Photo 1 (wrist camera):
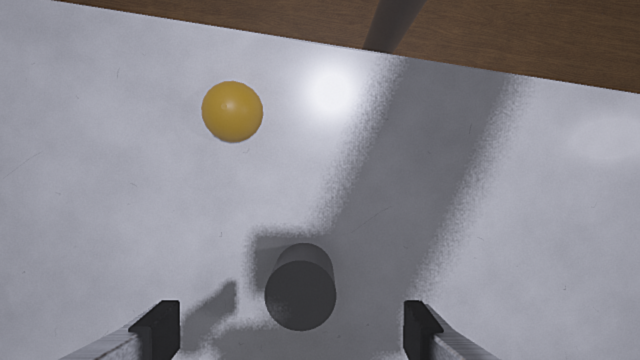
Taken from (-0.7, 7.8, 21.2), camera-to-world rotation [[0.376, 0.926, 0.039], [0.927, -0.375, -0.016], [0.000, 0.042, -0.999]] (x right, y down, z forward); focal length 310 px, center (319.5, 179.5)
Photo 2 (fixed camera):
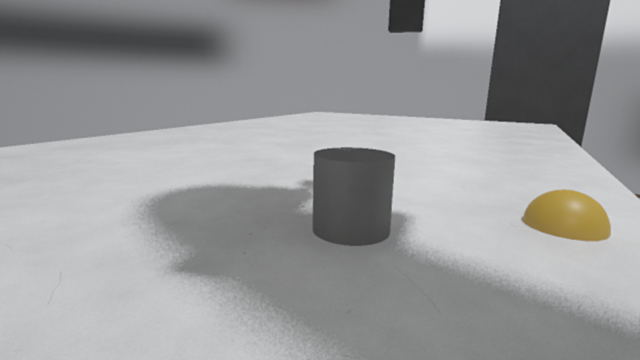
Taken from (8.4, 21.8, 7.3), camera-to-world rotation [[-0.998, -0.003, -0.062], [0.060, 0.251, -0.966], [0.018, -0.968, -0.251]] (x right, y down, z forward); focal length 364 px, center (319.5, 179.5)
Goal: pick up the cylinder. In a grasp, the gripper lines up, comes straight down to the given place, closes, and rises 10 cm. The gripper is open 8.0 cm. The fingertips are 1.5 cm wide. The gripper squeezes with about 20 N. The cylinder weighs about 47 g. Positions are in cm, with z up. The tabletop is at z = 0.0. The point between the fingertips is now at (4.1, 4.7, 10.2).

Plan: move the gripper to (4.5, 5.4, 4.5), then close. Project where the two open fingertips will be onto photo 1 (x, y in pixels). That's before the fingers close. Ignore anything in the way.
(242, 271) and (388, 271)

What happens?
The fingers miss it, and close on air.
